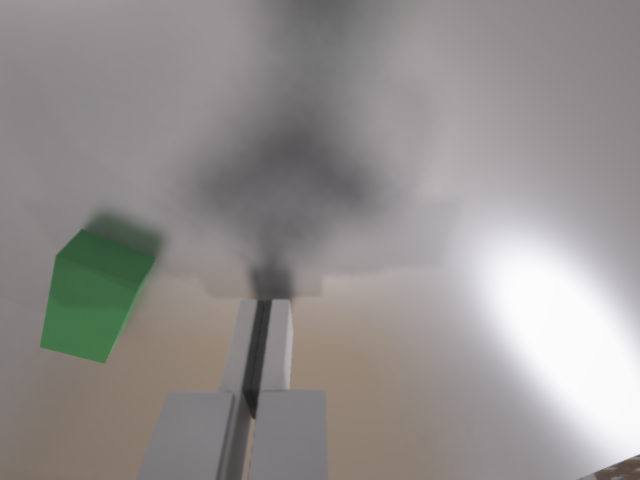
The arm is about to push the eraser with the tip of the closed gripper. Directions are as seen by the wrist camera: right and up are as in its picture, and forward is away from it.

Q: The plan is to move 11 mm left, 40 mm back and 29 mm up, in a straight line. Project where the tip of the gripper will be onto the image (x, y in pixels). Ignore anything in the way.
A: (187, 230)

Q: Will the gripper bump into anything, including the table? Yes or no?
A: No
